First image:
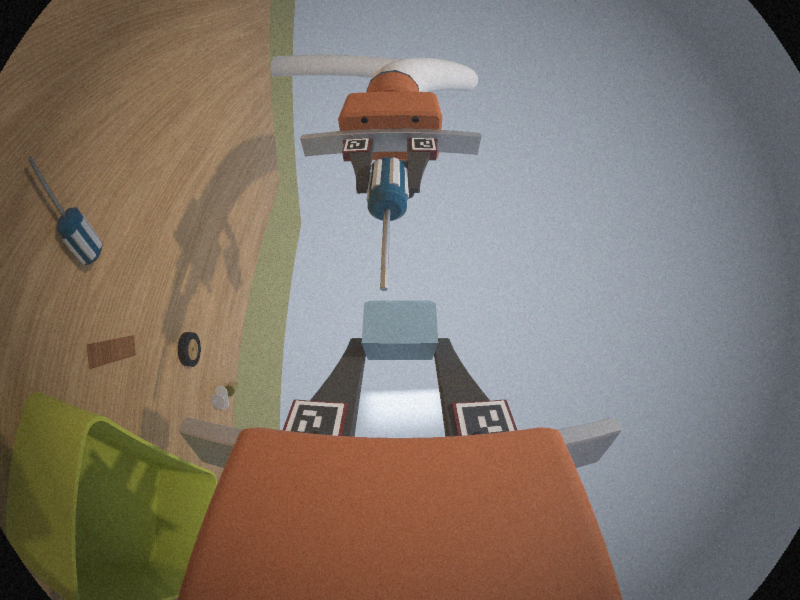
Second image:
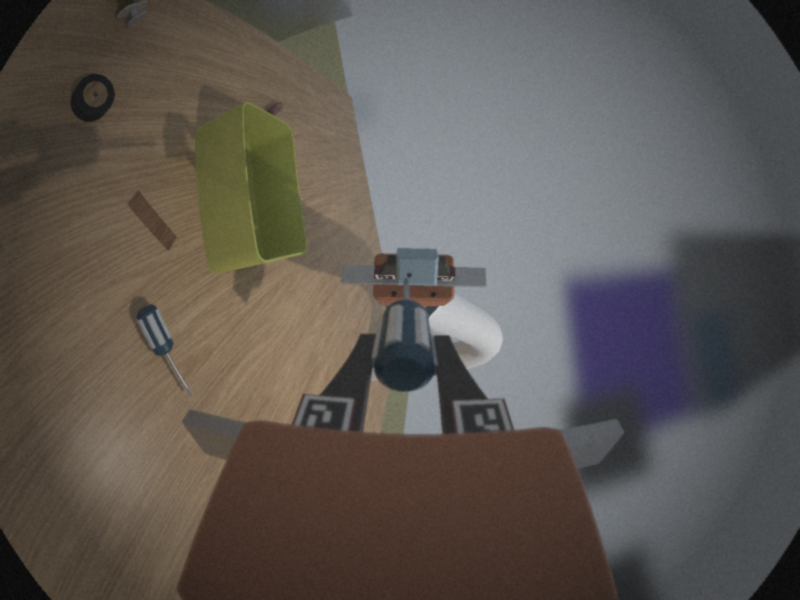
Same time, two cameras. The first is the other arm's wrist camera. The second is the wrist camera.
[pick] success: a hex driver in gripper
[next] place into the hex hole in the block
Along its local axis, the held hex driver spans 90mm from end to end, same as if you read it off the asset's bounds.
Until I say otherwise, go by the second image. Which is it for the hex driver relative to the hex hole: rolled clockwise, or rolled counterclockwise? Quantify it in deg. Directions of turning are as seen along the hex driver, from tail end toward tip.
Unclear from this view: somewhere between 52° clockwise and 5° clockwise. A closer look or another angle would help.
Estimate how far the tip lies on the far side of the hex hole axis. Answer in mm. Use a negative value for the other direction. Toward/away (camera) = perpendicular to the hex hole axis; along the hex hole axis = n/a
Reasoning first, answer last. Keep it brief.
The second image: tip at (406, 279), hex hole at (408, 275)
The first image: tip at (383, 289), hex hole at (386, 307)
Let g be the gap along the axis, d the offset away from the second image's camera, and s the offset to the right in the second image
s ≈ -1.4 mm
In the second image it looks 2.8 mm out along the axis: 0.37 g + 0.93 d + 0.01 s = 2.8
In the first image it looks 7.4 mm out along the axis: 0.89 g + 0.46 d + 0.02 s = 7.4
Solving: g = 8.5 mm, d = -0.4 mm
Final answer: -0.4
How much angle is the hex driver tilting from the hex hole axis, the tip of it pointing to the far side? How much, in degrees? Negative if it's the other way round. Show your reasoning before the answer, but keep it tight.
If it were straight, the hex driver would be seen about 23° from end-on
It's seen about 20° from end-on
Its tail end leans 23 - 20 = 3° to the near side, so its tip points to the far side
Final answer: 3
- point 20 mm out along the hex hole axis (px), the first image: (387, 266)
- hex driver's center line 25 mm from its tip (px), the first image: (385, 244)
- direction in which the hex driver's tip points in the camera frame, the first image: [0.00, 0.85, -0.52]
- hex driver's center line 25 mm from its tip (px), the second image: (406, 296)
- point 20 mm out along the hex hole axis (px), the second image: (408, 288)
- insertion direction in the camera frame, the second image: [0.03, -0.45, 0.89]
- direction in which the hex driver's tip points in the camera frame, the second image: [0.03, -0.41, 0.91]
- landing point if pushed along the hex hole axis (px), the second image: (406, 274)
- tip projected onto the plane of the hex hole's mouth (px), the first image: (383, 307)
